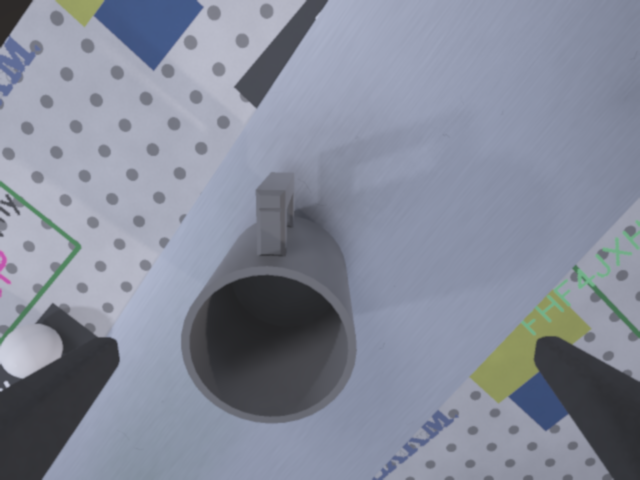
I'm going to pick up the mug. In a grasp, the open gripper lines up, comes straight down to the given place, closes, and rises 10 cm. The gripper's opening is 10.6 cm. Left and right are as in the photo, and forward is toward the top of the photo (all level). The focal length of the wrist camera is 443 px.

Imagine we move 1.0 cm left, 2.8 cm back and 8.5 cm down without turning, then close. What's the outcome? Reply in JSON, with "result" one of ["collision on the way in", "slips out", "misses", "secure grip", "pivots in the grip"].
{"result": "secure grip"}
